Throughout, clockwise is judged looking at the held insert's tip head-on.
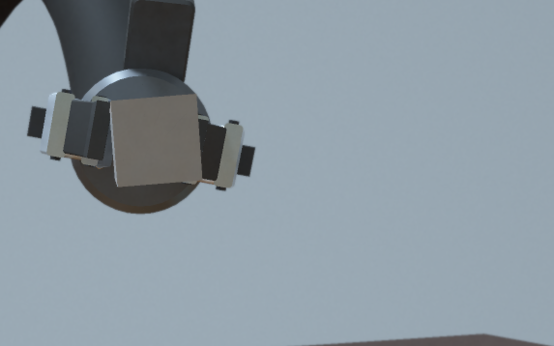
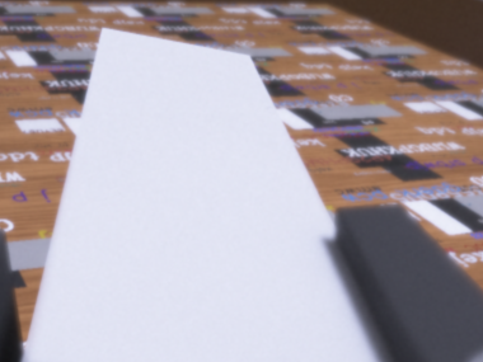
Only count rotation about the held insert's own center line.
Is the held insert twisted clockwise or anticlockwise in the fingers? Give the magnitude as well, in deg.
15° anticlockwise
